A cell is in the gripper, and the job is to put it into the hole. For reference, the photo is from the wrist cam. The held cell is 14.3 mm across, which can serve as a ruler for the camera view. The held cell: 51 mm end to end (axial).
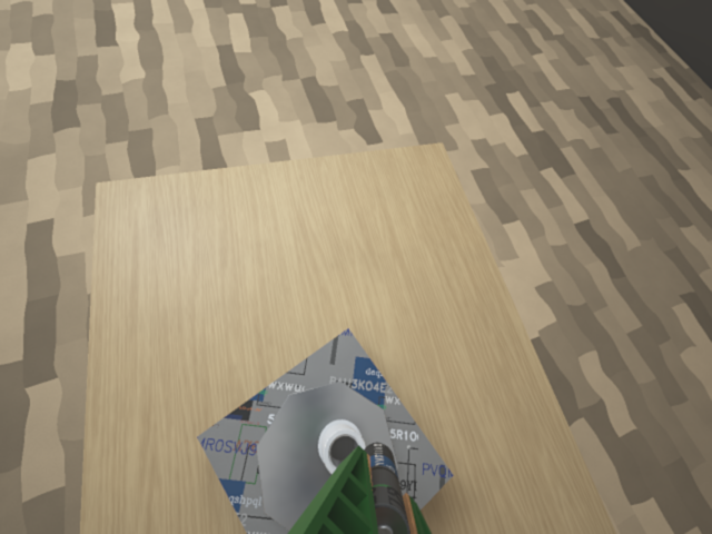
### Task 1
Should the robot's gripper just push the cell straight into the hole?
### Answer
No. Swing the cell's rear end 9.0 degrees to the right and 9.5 degrees toward the top of the picture, pivoting on its tip. Shift the cell 11.5 mm to the left and 0.6 mm toward the bottom of the picture. Then slide it straight in.
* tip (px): [377, 460]
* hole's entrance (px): [345, 453]
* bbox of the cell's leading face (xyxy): [360, 442, 394, 479]
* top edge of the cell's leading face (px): [377, 442]
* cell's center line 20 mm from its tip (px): [379, 482]
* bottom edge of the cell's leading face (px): [377, 479]
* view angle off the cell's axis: 19.5 degrees
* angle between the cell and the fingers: 13.1 degrees
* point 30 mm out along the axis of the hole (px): [352, 467]
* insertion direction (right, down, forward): [-0.12, 0.38, 0.92]
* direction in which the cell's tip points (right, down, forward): [0.04, 0.22, 0.97]
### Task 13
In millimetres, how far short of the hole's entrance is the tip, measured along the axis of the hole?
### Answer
Unclear when looking along the axis: probably 16 to 34 mm. A side view would settle it.
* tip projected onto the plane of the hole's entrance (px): [368, 451]
